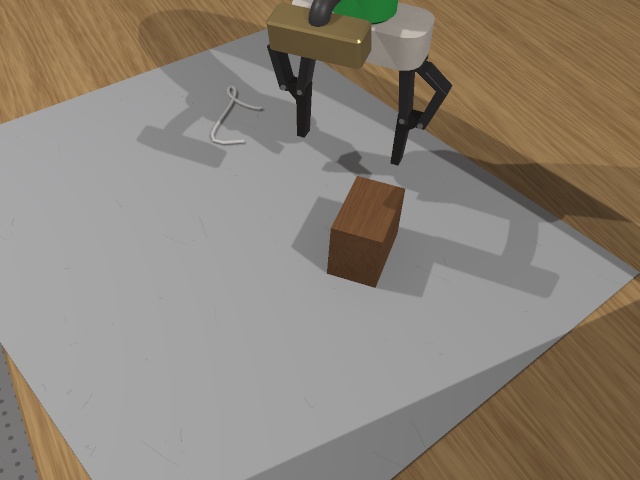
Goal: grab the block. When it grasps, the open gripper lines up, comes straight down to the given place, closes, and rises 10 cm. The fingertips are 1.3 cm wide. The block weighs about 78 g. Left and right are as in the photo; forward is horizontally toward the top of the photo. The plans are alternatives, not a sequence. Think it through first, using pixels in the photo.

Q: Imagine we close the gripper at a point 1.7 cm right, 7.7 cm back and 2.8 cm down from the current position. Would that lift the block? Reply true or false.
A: Open fingertips: [325, 217] and [416, 247]
Their height above the table: 1.0 cm
Way in: clear.
The fingers overlap it by 3.9 cm from their tips.
Width at the pads: 4.0 cm
Once gripped, the pads press on it head-on.
Weight: about 78 g
Center of mass: [366, 231], 1.5 cm horizontally from the middle of where it's gripped
The pads can hold that.
Answer: true

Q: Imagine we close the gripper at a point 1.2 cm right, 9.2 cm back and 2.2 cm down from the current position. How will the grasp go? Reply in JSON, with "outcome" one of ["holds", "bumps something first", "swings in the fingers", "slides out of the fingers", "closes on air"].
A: Open fingertips: [319, 224] and [412, 255]
Their height above the table: 1.6 cm
Way in: clear.
The fingers overlap it by 3.4 cm from their tips.
Width at the pads: 4.0 cm
Once gripped, the pads press on it head-on.
Weight: about 78 g
Center of mass: [366, 231], 0.1 cm horizontally from the middle of where it's gripped
The pads can hold that.
Answer: {"outcome": "holds"}
